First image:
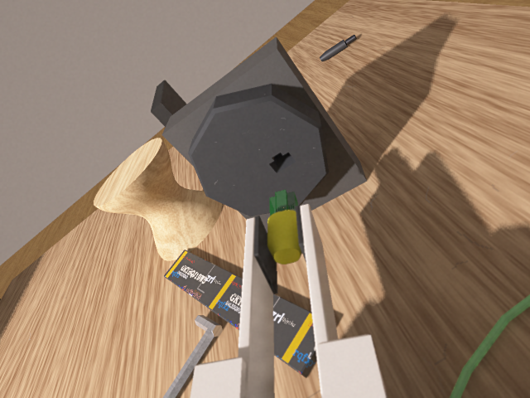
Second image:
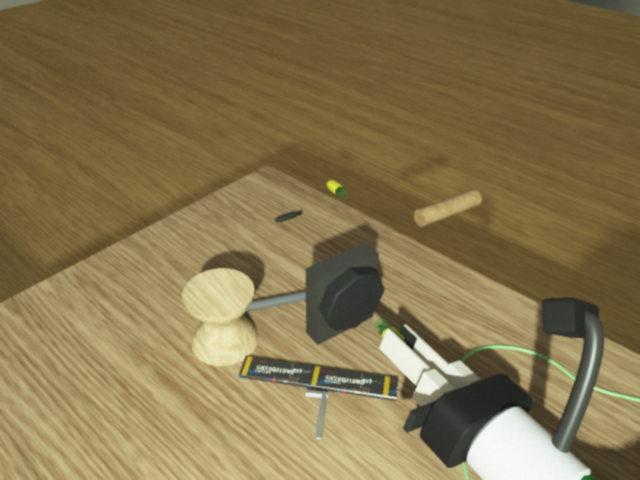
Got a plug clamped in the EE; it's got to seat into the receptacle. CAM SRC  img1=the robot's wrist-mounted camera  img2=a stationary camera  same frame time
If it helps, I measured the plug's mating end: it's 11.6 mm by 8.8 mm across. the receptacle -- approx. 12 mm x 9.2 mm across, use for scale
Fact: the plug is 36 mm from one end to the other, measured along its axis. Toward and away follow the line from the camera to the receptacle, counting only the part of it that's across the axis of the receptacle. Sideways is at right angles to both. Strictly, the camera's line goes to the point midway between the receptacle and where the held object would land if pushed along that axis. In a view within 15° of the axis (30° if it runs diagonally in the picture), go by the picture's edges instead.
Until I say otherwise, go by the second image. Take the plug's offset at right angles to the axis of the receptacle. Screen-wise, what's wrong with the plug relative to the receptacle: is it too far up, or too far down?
It's too far down on the screen.

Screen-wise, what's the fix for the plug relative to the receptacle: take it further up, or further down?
Take it further up on the screen.

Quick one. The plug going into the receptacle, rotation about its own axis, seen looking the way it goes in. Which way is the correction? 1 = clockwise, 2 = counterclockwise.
2
